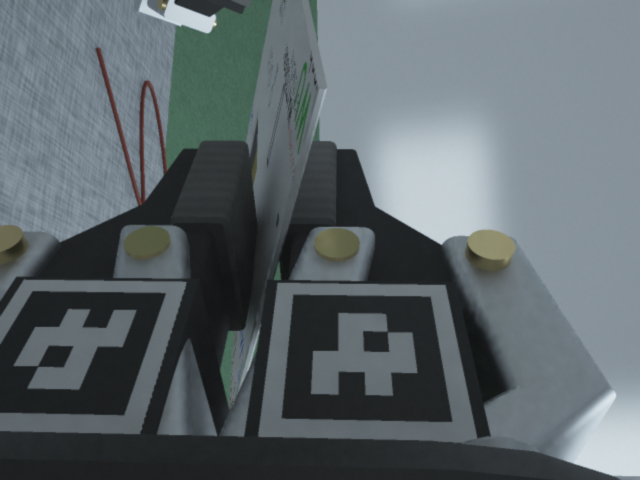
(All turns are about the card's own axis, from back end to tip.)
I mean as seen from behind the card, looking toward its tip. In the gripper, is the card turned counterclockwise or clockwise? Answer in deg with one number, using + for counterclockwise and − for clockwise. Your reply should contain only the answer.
-15.4
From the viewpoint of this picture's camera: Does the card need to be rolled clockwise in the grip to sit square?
no
